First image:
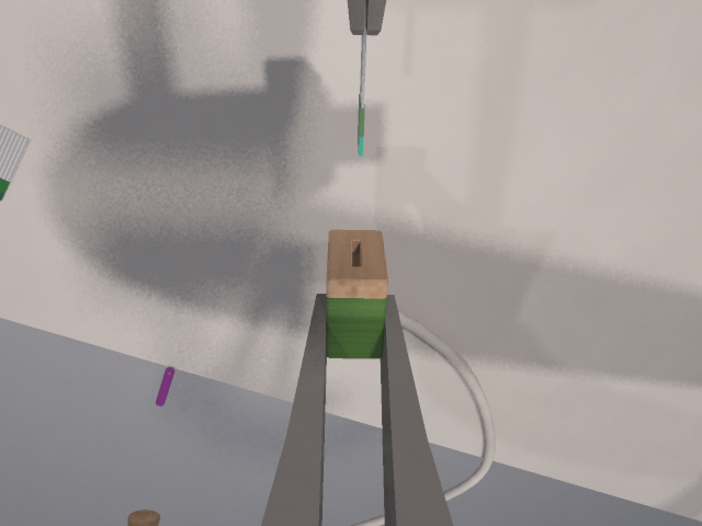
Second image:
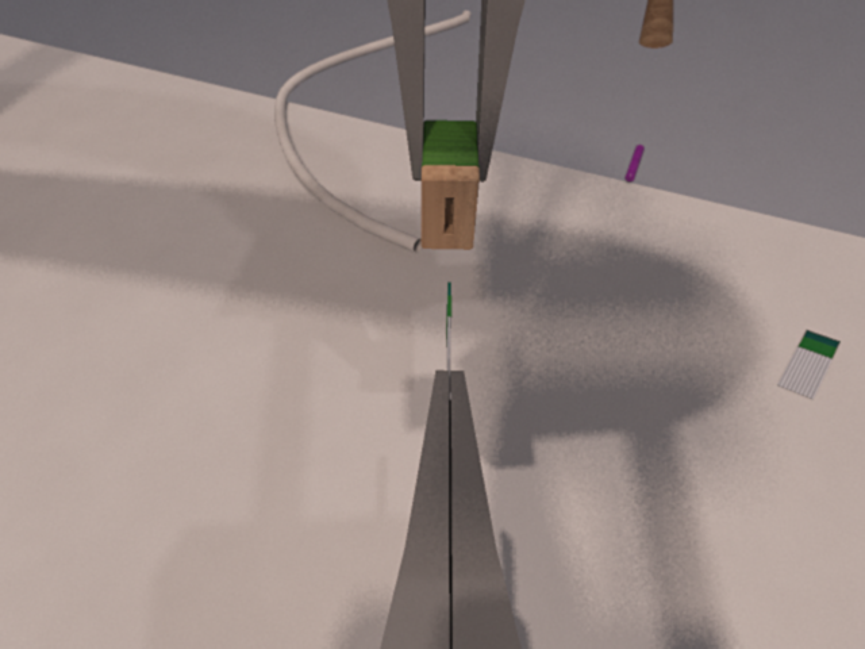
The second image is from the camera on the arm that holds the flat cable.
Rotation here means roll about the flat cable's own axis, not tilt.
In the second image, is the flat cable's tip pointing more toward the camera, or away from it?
Away
